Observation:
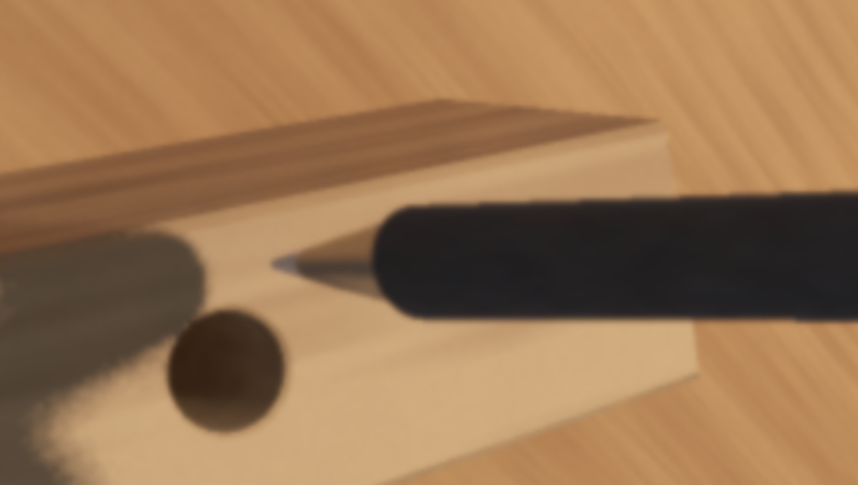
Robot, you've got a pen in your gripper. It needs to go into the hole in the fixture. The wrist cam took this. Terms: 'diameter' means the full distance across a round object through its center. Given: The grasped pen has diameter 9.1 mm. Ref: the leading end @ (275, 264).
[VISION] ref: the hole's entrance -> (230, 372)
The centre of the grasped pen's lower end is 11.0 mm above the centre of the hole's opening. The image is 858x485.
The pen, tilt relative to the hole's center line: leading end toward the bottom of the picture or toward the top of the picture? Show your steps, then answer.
Leading end at (275, 264)
50 mm back along its center line: (741, 258)
If it were straight, that would be at (728, 336)
The difference has a component of 80.1 px toward the top of the picture
At about 13.99 px/mm, that's 80.1 / 13.99 = 5.7 mm
Its rear end leans asin(5.7 / 50) = 7° that way, so its leading end points toward the bottom of the picture
=> Down
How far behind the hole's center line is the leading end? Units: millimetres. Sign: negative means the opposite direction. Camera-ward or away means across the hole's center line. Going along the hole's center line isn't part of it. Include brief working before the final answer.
Leading end at (275, 264), hole at (230, 372)
Gap along the axis ≈ 11.0 mm
Pushed straight in, it lands at (191, 251)
Its miss has a component of 58.6 px toward the viewer
Scale that way ≈ 11.14 px/mm
Offset = 58.6 / 11.14 = 5.3 mm
=> -5.3
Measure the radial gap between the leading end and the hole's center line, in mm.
11.0 mm
